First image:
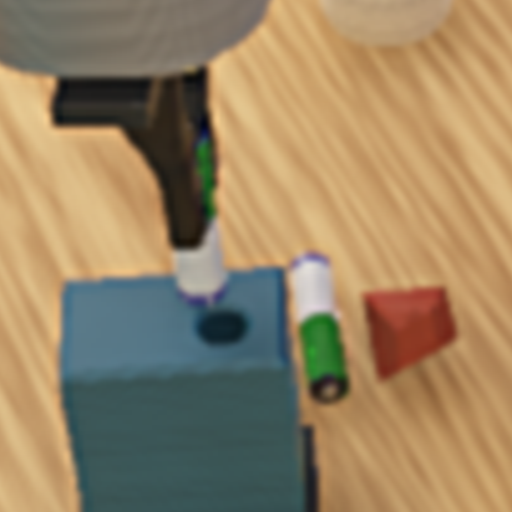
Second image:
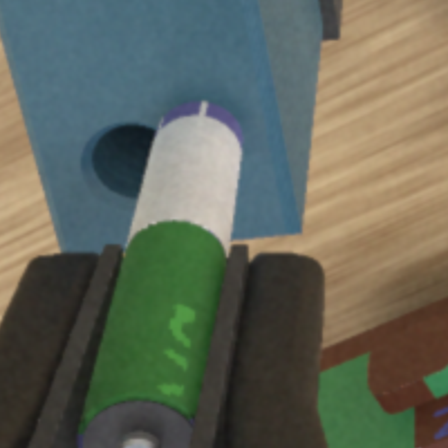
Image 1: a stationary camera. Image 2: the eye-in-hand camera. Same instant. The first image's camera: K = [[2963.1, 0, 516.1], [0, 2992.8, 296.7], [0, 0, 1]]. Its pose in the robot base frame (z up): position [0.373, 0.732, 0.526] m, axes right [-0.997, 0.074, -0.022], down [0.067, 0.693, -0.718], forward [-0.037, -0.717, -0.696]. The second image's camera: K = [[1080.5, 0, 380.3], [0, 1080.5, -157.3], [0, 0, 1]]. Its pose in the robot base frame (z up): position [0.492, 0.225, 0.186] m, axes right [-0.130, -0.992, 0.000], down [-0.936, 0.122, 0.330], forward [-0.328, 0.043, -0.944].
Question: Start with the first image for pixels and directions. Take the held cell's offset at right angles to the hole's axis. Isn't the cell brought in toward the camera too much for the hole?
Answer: No
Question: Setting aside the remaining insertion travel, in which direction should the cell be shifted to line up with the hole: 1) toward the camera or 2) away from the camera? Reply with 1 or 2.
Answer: 1
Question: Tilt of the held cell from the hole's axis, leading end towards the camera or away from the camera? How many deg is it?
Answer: 3° towards
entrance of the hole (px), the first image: (222, 324)
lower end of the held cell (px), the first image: (202, 290)
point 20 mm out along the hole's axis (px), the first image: (213, 256)
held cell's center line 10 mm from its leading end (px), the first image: (198, 256)
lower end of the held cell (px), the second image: (199, 137)
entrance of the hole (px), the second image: (134, 167)
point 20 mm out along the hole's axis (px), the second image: (93, 282)
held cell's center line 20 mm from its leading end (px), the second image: (178, 249)
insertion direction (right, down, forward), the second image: [0.00, -0.33, 0.94]
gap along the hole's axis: 1.4 mm
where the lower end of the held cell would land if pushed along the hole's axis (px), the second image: (201, 130)
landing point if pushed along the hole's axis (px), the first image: (203, 295)
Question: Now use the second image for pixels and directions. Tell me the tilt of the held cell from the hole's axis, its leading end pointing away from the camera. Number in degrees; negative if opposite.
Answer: 1
